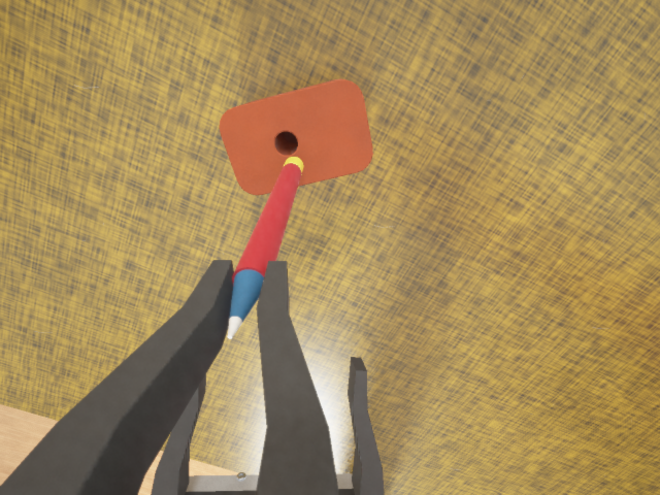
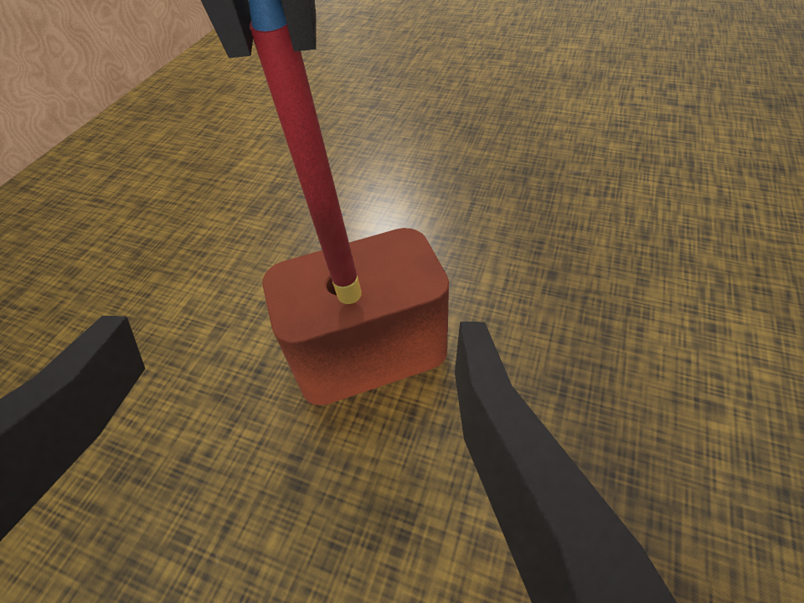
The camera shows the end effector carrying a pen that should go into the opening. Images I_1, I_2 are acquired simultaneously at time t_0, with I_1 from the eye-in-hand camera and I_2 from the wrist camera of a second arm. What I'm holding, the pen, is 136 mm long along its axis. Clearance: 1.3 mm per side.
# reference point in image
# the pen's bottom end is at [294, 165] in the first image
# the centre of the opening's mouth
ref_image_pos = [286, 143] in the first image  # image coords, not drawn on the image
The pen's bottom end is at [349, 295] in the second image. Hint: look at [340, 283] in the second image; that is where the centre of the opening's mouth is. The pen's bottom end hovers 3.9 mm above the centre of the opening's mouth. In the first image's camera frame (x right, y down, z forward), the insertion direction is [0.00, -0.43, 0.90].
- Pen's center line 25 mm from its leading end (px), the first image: [288, 179]
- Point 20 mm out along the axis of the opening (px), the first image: [281, 150]
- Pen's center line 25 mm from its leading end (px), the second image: [339, 258]
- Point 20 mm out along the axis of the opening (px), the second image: [333, 252]
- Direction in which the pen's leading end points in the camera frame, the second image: [0.08, 0.57, 0.82]
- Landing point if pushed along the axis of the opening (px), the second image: [351, 301]
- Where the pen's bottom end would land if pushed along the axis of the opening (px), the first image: [294, 163]
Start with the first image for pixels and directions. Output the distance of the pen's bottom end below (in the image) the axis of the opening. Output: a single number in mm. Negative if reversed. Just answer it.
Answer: +11.2
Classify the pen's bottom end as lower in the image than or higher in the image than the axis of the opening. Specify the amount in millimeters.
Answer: Lower, 11.2 mm
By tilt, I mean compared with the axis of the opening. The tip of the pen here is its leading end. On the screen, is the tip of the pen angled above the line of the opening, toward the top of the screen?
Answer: Yes
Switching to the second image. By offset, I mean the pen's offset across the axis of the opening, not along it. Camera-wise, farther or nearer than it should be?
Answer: Nearer
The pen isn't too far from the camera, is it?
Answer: No, it isn't.
